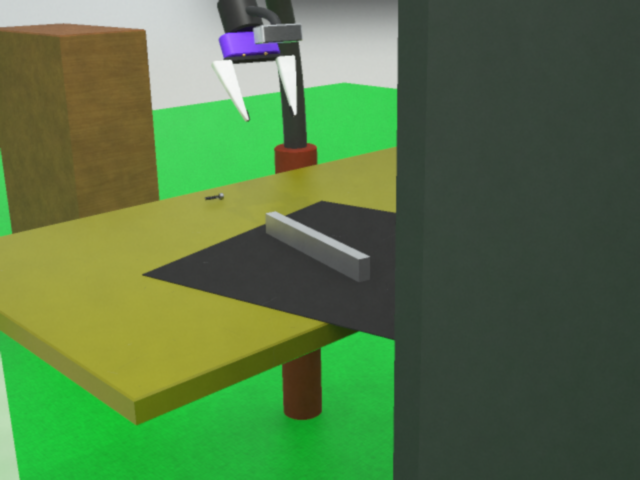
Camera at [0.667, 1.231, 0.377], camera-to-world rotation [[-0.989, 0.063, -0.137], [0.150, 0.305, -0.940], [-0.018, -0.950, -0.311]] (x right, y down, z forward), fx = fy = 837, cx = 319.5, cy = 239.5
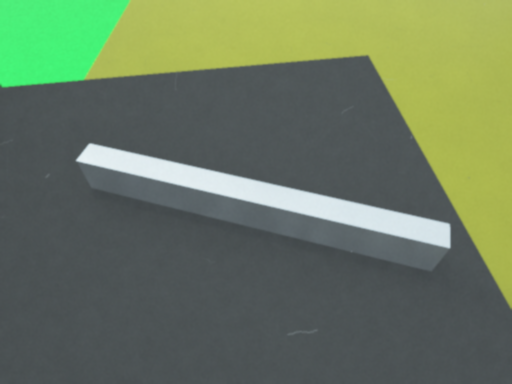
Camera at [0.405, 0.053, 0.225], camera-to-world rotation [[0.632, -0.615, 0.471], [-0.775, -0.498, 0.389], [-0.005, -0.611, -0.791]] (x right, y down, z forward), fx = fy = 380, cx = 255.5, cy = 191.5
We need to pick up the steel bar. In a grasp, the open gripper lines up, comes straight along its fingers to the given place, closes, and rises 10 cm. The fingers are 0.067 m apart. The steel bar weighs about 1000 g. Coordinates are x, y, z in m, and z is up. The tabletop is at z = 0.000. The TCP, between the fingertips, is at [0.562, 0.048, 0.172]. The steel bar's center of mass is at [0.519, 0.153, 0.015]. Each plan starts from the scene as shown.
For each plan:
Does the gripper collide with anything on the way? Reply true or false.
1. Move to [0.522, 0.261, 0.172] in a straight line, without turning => false
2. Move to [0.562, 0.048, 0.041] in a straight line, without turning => false
